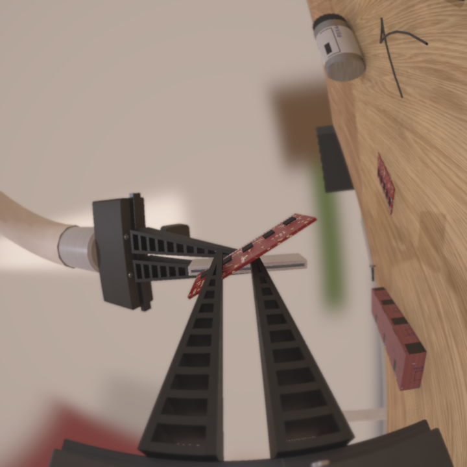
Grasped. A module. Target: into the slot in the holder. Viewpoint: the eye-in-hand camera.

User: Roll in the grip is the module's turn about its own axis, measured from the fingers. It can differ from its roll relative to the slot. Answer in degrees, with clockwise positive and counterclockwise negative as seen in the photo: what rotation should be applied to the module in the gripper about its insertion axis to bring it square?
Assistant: +29.2°
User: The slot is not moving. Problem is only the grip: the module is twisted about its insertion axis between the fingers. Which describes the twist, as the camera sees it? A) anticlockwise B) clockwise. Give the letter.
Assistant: A
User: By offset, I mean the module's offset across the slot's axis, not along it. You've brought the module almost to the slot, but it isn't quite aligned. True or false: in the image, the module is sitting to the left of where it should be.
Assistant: True
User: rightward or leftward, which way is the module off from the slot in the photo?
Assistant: leftward
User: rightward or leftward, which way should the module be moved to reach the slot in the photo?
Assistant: rightward
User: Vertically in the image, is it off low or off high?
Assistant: High
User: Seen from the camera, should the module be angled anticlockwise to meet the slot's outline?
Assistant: No
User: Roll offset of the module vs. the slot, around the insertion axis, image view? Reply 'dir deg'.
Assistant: ccw 29.2
